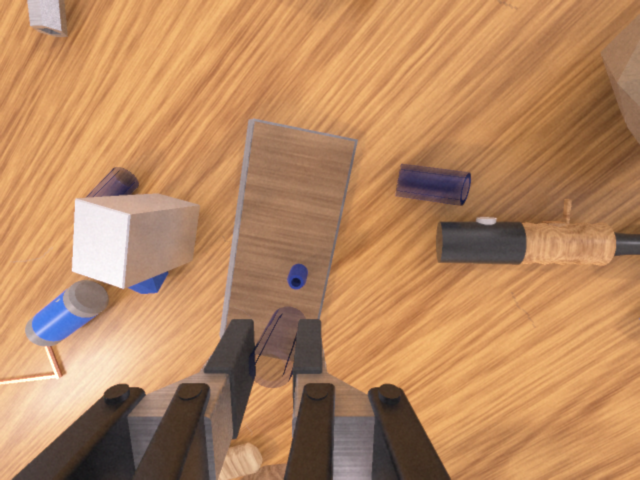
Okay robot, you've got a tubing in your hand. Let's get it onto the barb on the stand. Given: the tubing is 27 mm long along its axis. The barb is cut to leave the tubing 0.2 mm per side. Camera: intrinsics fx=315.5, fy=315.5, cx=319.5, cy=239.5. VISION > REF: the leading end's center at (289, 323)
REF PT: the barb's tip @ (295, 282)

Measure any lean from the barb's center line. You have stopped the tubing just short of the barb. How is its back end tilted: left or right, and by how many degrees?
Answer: Left, 4.4°
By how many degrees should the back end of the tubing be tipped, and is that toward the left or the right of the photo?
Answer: 4.4°, toward the right.
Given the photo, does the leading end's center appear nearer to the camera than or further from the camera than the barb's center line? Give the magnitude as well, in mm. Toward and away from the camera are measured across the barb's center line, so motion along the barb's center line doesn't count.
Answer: 7.6 mm further
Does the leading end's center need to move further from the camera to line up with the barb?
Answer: No
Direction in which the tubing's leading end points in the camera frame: [0.11, -0.22, 0.97]
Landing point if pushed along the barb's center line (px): (295, 298)
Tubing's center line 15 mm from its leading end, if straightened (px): (283, 344)
